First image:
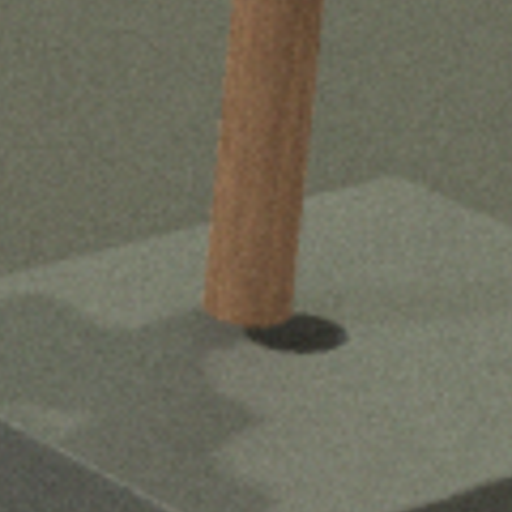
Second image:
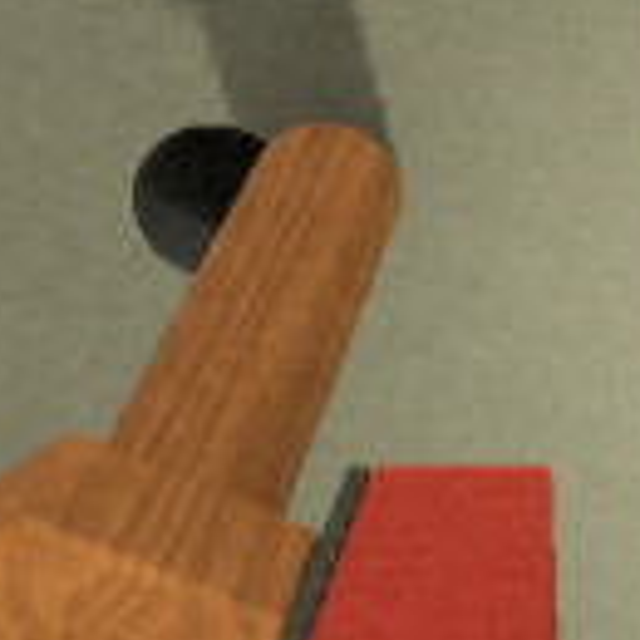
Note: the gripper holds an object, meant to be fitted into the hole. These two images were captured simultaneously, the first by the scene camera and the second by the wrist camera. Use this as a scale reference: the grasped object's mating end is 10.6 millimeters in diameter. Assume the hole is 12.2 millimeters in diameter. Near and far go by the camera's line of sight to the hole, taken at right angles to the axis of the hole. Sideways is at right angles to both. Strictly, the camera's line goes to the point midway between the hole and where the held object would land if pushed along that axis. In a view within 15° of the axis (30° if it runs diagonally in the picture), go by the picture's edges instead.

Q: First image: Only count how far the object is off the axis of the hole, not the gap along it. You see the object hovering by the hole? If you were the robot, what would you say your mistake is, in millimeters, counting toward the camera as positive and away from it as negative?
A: -5.4 mm
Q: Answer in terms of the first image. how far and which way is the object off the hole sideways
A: 6.0 mm left
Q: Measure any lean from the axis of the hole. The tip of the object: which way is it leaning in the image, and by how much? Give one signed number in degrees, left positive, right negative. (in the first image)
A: 2°
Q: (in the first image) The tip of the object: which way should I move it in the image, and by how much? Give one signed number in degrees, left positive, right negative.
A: -2°
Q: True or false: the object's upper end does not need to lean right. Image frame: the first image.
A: true
